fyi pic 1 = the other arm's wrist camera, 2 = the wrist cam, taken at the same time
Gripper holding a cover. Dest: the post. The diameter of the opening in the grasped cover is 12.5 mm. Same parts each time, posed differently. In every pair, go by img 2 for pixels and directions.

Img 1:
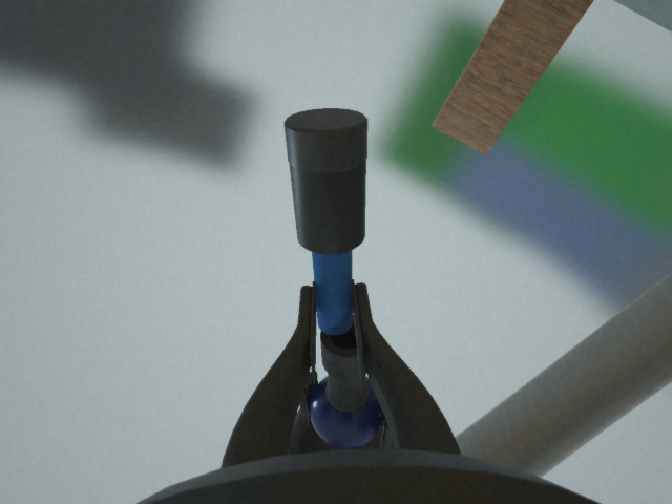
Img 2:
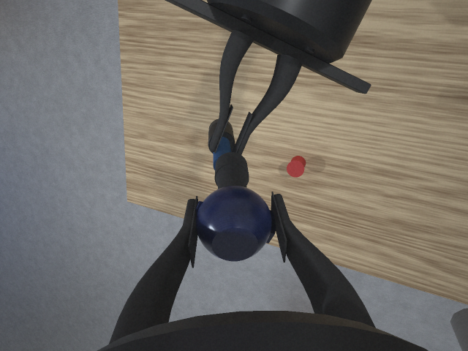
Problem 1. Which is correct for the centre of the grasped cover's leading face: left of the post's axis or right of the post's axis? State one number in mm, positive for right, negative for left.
4.7
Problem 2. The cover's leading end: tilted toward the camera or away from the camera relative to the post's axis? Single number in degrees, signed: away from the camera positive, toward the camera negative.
-3
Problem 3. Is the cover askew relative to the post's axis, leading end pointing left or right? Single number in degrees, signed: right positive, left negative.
2
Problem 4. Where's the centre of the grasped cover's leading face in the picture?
[231, 166]
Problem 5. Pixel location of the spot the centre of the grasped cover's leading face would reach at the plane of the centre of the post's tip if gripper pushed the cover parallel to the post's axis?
[231, 163]
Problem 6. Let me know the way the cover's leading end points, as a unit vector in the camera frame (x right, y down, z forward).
[-0.03, -0.51, 0.86]
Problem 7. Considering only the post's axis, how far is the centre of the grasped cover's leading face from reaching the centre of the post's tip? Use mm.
3.2 mm

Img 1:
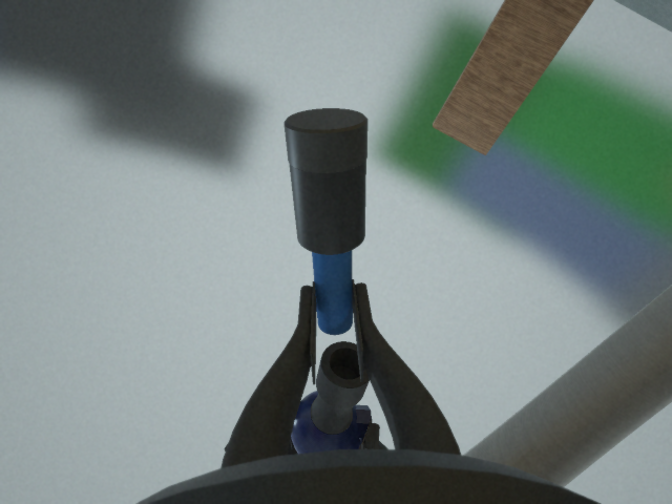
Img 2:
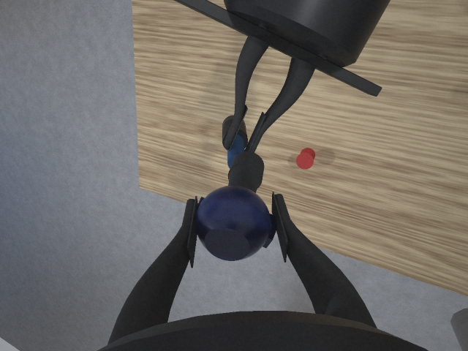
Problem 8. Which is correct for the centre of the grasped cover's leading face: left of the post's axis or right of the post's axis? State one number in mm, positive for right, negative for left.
6.6
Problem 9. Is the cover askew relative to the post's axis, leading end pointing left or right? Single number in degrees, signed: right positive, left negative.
12
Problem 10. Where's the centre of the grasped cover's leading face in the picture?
[248, 165]
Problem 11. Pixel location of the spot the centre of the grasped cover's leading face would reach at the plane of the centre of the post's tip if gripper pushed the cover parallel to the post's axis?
[246, 155]
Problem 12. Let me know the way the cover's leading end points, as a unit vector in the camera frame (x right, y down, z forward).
[0.17, -0.52, 0.84]
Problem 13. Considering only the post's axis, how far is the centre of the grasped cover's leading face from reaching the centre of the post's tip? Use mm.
13.0 mm

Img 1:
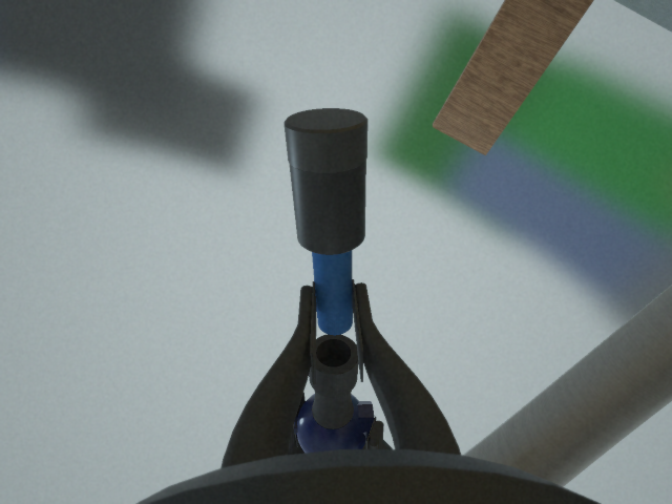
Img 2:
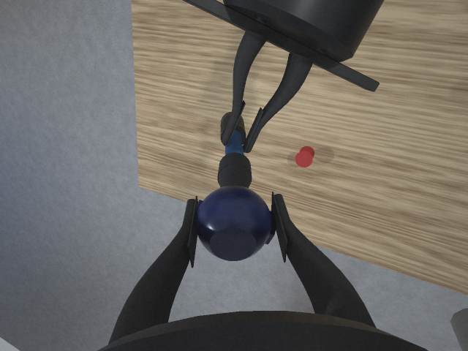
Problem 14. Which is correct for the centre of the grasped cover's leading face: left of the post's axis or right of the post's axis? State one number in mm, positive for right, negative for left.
-0.3
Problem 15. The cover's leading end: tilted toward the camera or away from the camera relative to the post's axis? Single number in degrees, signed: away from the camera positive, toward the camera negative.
1
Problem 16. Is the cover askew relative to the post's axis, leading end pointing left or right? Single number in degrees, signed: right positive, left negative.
3
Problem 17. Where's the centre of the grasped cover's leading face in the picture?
[234, 166]
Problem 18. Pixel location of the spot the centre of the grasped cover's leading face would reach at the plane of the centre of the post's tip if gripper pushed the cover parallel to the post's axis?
[234, 156]
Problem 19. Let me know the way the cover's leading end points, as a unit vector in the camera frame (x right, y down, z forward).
[0.01, -0.51, 0.86]
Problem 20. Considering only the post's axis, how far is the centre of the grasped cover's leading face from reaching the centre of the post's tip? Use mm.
13.8 mm

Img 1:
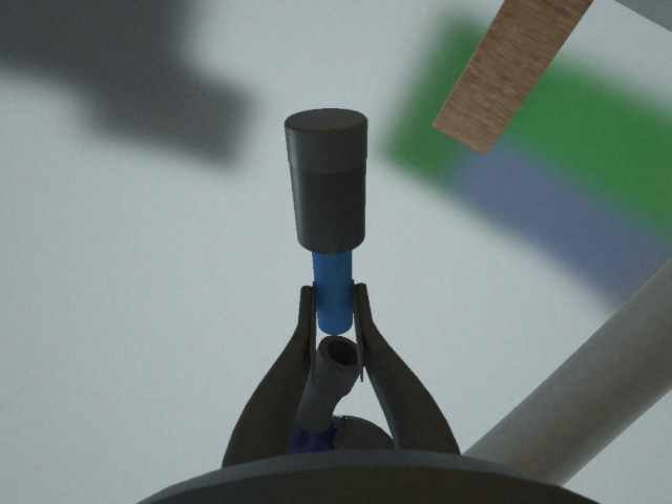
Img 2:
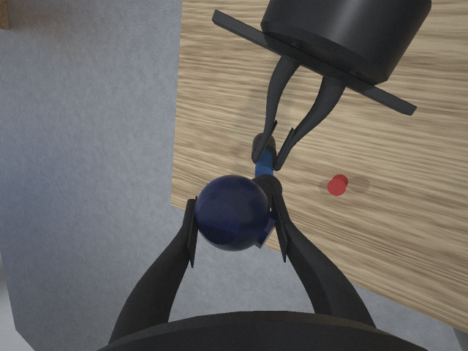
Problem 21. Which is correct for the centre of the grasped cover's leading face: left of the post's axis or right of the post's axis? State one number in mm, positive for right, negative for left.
1.7
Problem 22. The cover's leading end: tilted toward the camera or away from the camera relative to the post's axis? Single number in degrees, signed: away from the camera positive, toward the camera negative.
16
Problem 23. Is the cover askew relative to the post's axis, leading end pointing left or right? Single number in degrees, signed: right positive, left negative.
17
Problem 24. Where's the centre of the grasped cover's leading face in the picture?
[266, 189]
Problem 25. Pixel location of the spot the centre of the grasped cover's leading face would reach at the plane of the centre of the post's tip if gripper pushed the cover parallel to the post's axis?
[266, 177]
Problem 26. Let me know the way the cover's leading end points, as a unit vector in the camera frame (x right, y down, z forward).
[0.41, -0.15, 0.90]
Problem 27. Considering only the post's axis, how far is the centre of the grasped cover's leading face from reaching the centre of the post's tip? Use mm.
16.8 mm

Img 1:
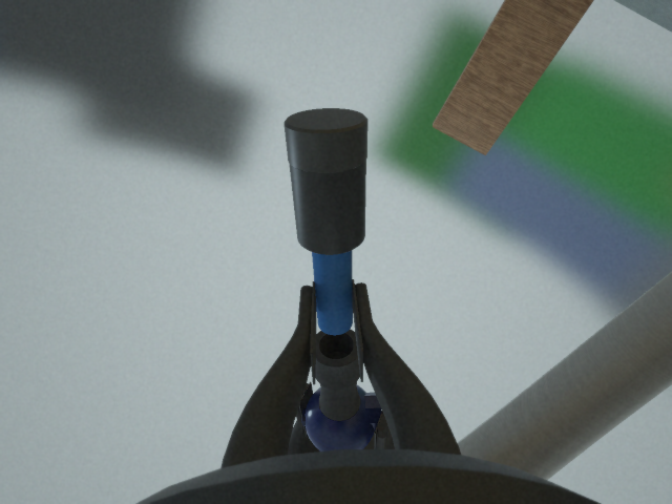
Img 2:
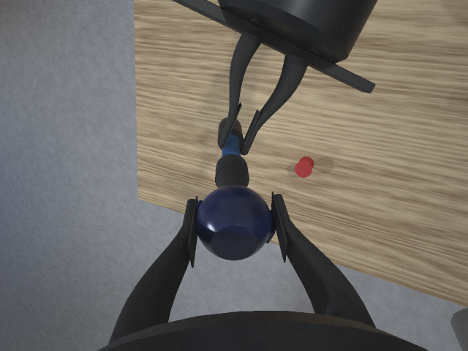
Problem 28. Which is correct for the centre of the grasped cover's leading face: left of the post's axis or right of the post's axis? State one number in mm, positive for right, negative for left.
0.0
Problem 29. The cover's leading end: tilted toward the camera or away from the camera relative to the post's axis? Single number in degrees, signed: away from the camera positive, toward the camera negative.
-2
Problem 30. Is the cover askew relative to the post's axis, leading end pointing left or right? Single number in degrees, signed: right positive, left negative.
0
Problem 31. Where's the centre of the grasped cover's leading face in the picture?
[231, 168]
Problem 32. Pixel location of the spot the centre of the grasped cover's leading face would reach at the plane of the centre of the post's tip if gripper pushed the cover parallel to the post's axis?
[231, 160]
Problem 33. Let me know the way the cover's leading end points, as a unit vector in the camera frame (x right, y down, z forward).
[-0.03, -0.48, 0.87]
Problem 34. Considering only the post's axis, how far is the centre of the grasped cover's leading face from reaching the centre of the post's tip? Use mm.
11.6 mm

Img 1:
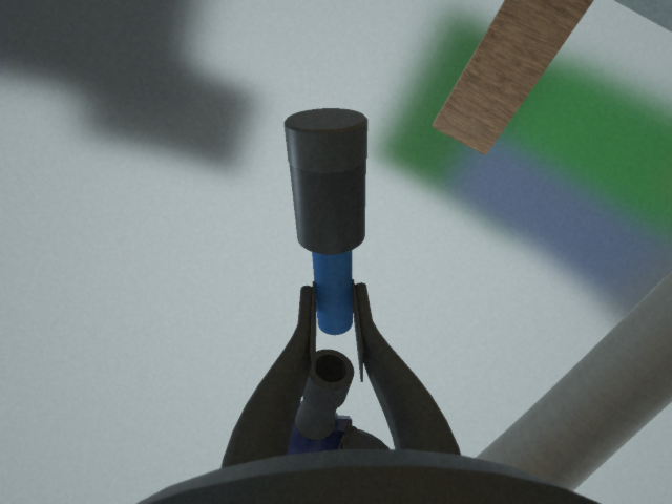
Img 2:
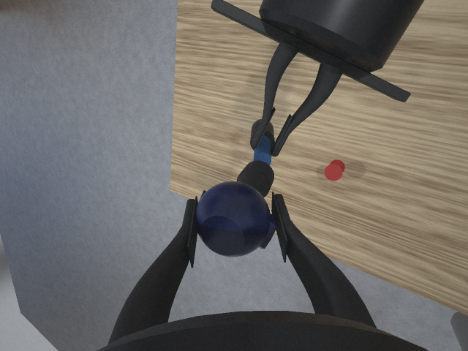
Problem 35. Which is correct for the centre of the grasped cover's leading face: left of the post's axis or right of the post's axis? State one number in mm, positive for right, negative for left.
-2.2
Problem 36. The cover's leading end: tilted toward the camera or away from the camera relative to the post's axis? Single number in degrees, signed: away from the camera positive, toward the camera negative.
5
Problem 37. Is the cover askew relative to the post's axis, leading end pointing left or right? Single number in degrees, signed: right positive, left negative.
12
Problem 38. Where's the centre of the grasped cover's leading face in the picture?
[258, 175]
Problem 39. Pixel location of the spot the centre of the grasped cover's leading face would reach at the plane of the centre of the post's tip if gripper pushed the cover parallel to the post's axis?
[259, 158]
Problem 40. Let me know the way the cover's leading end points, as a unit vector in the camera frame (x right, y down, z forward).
[0.30, -0.37, 0.88]
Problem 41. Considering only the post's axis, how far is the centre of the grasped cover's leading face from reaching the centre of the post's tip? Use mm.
23.8 mm
